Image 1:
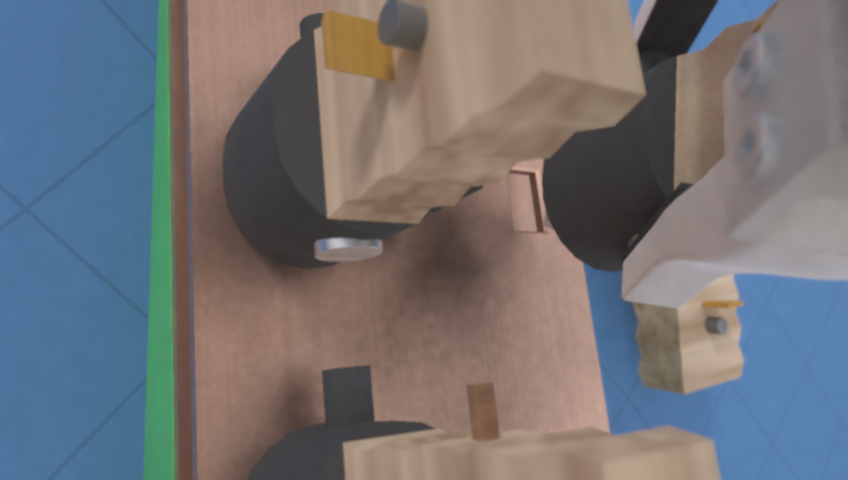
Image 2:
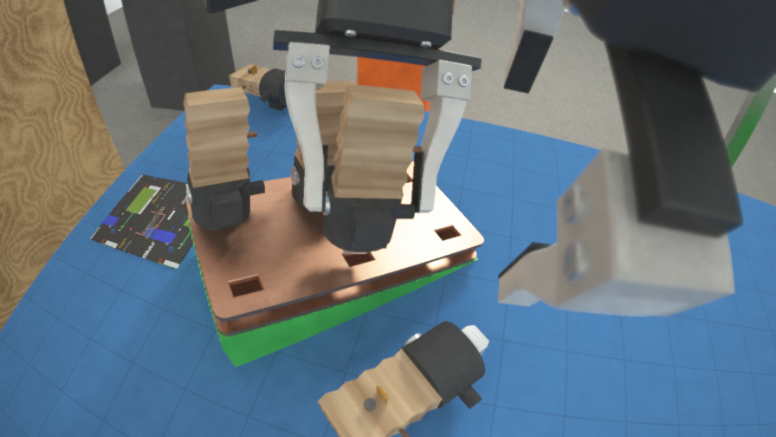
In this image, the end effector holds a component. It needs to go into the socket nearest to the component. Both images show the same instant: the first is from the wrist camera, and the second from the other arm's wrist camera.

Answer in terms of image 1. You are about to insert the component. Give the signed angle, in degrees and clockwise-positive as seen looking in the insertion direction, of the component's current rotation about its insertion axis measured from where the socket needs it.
+18°

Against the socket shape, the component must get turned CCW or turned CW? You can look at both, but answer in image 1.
CCW

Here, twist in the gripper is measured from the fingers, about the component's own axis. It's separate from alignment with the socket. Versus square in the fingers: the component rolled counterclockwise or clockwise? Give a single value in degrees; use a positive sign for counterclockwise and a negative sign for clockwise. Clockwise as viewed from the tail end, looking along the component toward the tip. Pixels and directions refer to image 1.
0

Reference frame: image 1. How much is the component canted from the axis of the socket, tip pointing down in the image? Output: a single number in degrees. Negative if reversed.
1

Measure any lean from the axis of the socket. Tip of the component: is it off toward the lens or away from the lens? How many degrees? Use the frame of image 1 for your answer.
Away from the lens, 2°

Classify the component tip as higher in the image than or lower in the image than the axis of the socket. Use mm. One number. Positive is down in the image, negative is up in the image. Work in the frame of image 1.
5

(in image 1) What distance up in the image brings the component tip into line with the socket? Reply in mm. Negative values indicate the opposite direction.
5
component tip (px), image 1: (557, 209)
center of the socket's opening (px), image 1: (526, 199)
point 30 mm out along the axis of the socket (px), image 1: (627, 155)
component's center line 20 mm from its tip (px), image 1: (625, 180)
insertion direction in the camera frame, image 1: [-0.54, 0.25, 0.81]
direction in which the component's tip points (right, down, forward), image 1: [-0.50, 0.25, 0.83]
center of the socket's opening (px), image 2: (358, 256)
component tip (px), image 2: (354, 249)
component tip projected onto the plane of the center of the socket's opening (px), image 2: (351, 260)
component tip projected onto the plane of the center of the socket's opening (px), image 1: (533, 218)

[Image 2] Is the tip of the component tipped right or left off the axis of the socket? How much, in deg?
1° right

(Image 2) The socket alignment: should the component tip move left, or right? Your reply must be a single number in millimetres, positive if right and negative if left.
3

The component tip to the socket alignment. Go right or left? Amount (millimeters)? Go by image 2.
3 mm right
